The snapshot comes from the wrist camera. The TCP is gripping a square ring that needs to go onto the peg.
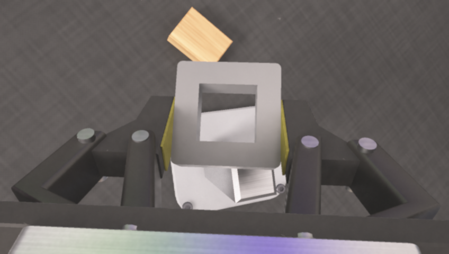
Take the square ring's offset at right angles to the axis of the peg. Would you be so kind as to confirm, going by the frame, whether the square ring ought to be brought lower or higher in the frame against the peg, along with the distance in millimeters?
Lower, 17.7 mm
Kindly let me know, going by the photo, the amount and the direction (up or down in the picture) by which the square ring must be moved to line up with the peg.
Down, 17.7 mm
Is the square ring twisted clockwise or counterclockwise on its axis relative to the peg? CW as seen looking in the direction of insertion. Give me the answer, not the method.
clockwise
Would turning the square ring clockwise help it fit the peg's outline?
No.
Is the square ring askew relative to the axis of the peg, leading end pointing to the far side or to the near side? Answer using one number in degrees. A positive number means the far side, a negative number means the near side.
+19.9
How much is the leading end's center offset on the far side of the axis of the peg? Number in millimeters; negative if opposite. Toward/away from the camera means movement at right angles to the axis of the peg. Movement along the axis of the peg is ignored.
-21.5
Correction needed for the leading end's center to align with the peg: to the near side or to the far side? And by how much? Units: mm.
far side, 21.5 mm
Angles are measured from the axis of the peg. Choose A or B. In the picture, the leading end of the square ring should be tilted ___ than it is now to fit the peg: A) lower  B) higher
B
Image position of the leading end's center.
(227, 119)
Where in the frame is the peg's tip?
(255, 177)
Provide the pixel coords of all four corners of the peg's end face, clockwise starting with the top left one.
(236, 163), (269, 157), (274, 192), (240, 198)
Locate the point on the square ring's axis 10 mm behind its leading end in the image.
(227, 112)
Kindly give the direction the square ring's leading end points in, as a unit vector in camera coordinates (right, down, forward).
[0.03, 0.20, 0.98]
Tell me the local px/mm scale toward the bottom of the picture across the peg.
2.5
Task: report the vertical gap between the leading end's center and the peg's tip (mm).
12.9 mm
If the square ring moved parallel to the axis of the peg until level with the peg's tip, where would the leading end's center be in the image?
(218, 119)
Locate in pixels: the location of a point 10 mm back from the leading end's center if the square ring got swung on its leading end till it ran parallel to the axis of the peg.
(236, 119)
